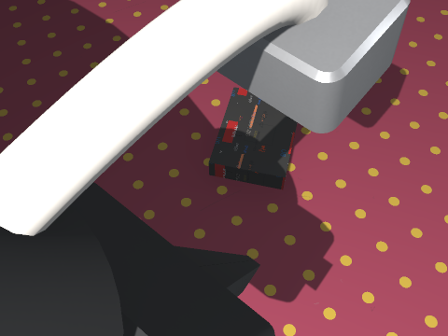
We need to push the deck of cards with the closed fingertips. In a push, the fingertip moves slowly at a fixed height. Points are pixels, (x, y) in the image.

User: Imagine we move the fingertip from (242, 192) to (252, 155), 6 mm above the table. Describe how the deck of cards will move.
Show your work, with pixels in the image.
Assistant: In the image, it goes mostly up.
The center of mass is at (257, 135).
The push's line passes through the center of mass.
Pushing up, through the center of mass, slides it with almost no turn.
Answer: It slides along with almost no turn.
